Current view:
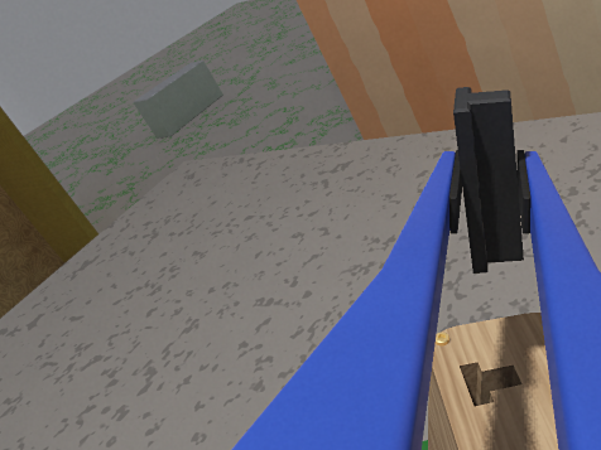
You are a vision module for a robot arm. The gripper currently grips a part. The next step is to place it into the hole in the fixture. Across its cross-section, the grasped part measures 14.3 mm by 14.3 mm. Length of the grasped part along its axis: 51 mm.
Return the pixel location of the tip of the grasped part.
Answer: (498, 256)

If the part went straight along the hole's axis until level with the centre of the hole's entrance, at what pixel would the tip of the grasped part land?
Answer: (492, 367)

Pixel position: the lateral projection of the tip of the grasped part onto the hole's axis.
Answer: (498, 267)

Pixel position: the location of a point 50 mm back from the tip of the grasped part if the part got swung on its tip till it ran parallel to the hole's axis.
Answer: (507, 93)

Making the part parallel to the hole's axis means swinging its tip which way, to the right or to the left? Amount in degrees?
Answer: Left, 7.1°

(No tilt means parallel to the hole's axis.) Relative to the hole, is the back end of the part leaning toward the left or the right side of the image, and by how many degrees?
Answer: Toward the left side, 7.1 degrees

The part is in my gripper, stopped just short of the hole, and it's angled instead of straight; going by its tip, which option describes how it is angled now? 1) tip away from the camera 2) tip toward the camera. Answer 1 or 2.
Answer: 1

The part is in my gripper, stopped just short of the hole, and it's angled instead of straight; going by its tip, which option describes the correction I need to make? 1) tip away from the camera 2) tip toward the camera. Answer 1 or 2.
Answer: 2

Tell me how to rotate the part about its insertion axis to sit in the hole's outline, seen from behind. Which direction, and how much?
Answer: Counterclockwise, 17.7 degrees

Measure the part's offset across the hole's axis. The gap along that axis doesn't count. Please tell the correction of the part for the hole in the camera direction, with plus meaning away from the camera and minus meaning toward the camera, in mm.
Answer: -5.2 mm

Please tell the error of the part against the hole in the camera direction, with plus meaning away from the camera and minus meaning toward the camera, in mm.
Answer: +5.2 mm
